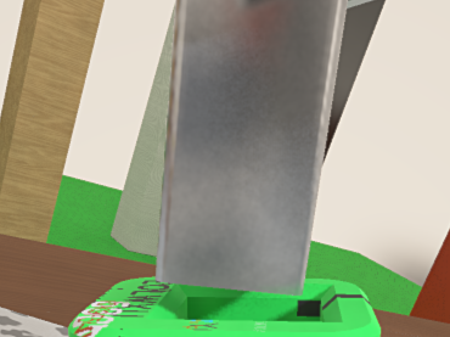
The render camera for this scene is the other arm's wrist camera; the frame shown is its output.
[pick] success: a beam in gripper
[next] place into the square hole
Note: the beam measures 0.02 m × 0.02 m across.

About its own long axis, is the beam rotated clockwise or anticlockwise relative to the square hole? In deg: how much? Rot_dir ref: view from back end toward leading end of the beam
anticlockwise, 9 degrees

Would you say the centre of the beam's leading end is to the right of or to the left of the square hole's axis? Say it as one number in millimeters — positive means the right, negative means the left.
-3

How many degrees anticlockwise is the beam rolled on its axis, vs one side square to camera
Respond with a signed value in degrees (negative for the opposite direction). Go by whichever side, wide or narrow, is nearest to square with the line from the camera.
4

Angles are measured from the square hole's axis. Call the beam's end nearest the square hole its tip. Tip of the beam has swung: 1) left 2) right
1

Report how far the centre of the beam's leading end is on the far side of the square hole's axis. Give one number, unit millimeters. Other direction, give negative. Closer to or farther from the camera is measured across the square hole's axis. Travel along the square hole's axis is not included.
1

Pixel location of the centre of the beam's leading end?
(226, 274)

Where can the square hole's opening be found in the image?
(249, 299)

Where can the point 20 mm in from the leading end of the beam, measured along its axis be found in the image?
(242, 126)

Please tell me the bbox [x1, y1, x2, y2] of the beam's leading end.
[154, 255, 304, 296]

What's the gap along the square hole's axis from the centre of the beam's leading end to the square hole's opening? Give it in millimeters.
4 mm

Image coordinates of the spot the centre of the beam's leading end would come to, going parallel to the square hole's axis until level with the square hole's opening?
(226, 298)
